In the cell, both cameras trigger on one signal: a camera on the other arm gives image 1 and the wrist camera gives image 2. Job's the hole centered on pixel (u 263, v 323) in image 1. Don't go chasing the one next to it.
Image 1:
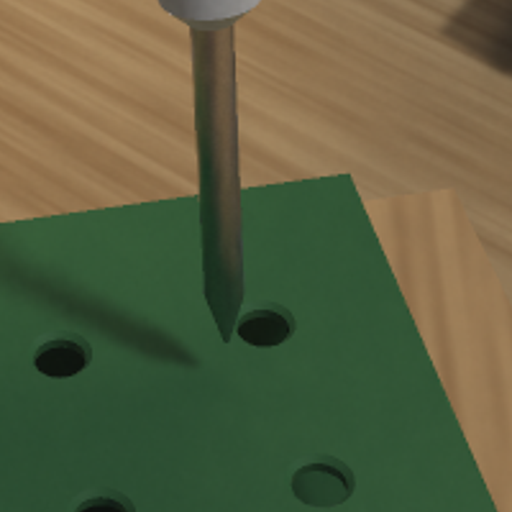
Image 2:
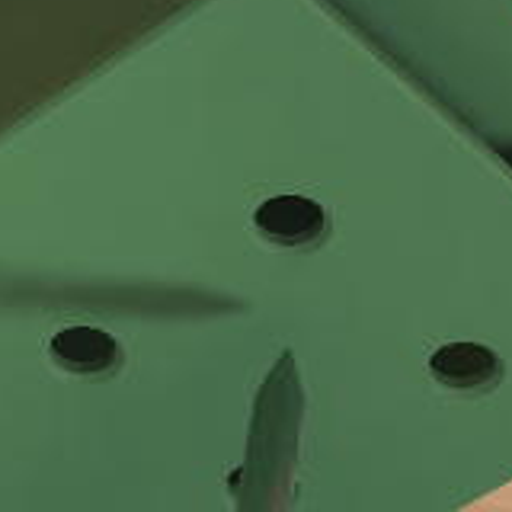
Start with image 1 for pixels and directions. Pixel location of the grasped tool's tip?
(226, 341)
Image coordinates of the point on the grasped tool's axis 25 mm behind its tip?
(214, 79)
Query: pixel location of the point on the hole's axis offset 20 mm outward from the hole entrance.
(275, 149)
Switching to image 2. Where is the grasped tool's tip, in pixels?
(287, 350)
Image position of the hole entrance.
(288, 226)
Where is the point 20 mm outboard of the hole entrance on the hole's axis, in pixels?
(300, 475)
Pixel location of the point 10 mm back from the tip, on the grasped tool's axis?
(270, 460)
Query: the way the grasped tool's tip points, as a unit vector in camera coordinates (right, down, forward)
[0.14, -0.46, 0.87]
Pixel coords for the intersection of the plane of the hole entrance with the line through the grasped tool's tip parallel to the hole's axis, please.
(285, 303)
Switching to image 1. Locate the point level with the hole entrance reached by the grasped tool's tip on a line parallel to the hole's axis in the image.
(225, 374)
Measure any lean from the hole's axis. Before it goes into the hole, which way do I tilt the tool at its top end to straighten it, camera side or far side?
Camera side
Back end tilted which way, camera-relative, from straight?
Away from the camera.
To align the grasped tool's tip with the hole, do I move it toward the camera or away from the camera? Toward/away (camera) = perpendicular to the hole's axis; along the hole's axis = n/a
away
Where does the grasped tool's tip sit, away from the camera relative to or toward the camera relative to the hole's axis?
toward
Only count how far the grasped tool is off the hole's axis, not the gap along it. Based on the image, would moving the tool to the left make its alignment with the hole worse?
Yes
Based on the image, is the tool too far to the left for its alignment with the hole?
Yes
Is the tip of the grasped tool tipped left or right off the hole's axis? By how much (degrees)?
right, 5°
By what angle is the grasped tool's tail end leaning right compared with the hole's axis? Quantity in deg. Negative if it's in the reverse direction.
-5
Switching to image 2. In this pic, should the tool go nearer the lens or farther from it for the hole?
Nearer
